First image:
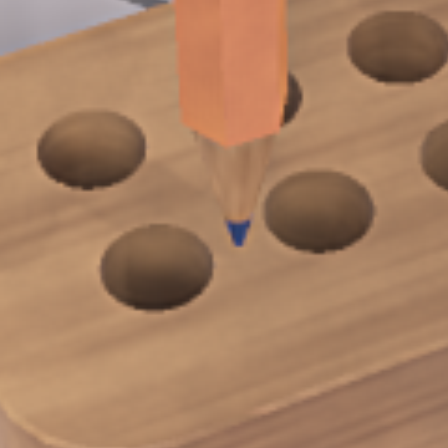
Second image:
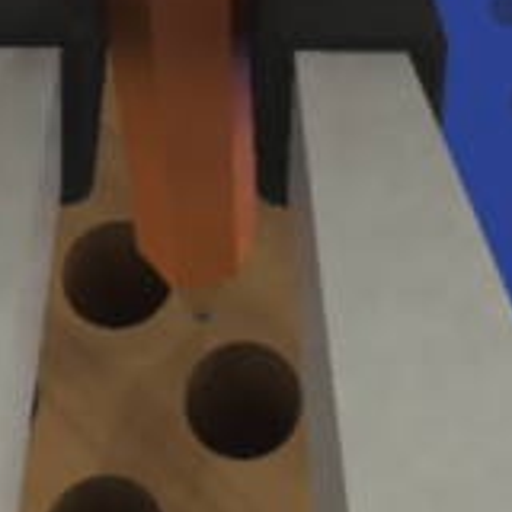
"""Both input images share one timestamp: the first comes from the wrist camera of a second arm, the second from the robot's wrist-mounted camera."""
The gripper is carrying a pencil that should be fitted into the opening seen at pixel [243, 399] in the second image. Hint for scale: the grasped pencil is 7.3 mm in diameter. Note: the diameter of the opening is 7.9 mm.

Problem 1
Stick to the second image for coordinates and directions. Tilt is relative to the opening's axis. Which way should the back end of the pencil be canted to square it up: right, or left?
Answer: It should be canted right.

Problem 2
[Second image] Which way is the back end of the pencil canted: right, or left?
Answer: It's canted left.

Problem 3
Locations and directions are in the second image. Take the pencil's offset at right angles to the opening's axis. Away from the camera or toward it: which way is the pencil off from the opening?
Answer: away

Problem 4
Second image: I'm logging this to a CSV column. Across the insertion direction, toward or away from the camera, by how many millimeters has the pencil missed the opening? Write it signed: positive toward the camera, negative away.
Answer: -5

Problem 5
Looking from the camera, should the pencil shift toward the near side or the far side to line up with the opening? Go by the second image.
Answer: Near side

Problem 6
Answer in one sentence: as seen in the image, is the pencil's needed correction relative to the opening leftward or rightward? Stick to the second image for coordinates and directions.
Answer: Its needed correction is rightward.
